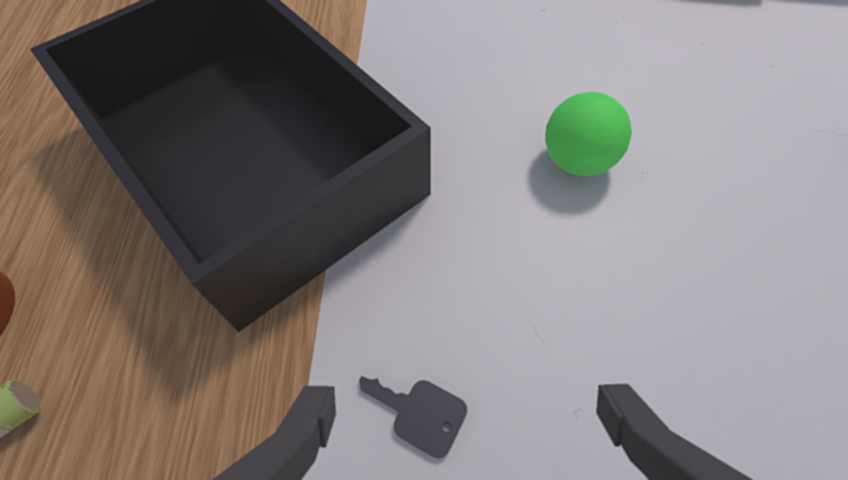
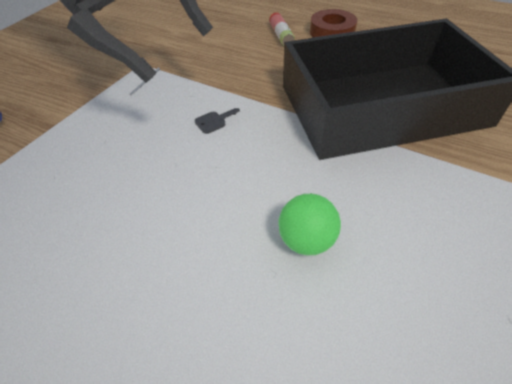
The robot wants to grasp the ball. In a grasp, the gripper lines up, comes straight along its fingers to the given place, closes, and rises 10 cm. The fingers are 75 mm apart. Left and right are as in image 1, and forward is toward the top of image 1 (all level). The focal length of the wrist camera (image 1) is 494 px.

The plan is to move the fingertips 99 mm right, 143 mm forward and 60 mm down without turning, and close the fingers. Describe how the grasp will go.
A finger hits the ball on the way in.

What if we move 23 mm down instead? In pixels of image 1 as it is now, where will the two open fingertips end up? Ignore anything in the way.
[347, 416] and [576, 415]

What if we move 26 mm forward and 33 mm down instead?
[357, 348] and [558, 346]
